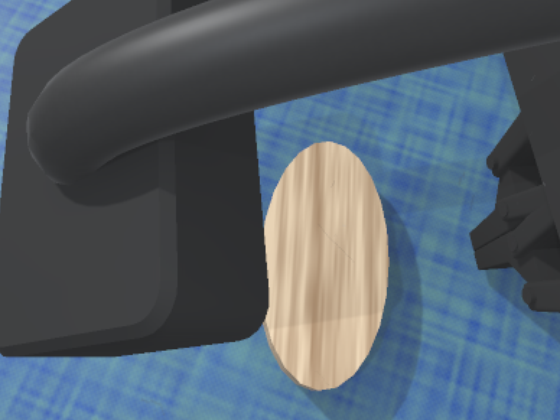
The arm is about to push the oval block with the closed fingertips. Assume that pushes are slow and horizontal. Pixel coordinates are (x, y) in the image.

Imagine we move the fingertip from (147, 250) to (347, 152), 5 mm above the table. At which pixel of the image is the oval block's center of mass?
(321, 260)

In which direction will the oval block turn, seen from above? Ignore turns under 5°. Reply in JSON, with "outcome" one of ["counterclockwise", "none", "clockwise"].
{"outcome": "clockwise"}
